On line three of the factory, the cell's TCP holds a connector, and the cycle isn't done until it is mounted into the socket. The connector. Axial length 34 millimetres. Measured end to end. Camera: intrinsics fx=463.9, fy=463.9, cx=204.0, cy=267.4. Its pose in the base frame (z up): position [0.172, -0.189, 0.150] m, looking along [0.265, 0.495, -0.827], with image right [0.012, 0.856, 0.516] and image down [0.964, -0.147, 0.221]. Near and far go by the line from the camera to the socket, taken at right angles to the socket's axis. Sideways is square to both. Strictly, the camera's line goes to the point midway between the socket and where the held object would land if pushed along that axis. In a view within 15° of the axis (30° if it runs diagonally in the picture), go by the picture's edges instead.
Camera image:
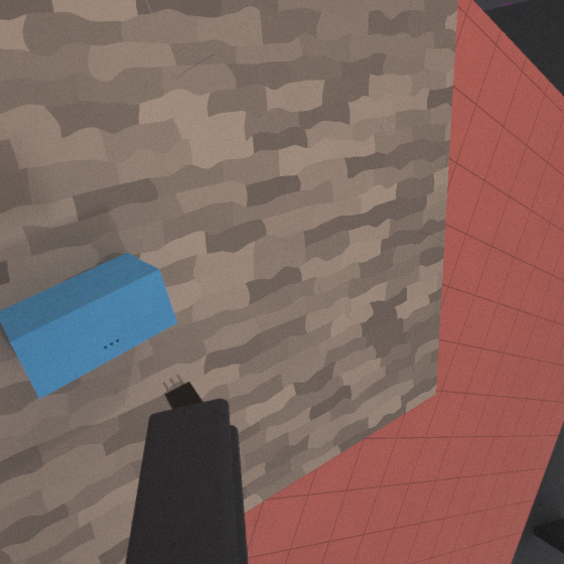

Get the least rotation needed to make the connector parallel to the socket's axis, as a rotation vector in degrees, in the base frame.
[-6, -8, 0]
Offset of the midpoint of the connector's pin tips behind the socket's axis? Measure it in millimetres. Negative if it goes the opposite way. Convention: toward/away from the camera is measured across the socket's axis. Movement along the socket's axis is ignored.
+4.9
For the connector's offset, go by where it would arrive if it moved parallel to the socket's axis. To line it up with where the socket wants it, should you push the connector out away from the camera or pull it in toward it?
Pull in
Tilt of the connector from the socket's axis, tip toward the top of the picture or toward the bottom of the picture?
Up
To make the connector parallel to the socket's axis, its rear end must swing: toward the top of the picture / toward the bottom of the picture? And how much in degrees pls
Up, 10 degrees
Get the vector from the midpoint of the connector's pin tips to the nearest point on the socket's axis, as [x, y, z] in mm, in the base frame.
[-0.6, -7.3, 0.0]
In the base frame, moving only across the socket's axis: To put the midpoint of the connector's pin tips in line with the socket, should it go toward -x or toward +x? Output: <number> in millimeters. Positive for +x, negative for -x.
-0.6
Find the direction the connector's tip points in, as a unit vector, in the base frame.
[-0.15, 0.11, -0.98]
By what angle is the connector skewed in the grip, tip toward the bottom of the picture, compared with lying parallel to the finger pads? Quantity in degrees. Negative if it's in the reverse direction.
-7
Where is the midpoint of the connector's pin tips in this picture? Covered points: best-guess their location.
[170, 379]
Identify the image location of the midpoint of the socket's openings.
[111, 344]
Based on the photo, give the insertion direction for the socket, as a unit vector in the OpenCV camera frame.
[-0.52, -0.22, 0.83]
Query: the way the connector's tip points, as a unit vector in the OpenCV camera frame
[-0.42, -0.37, 0.83]
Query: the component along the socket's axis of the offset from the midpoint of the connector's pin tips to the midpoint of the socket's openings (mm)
34.7 mm
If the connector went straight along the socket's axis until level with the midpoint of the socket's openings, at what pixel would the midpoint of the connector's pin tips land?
[129, 341]
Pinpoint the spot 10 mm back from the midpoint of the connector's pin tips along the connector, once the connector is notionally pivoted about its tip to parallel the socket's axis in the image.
[185, 392]
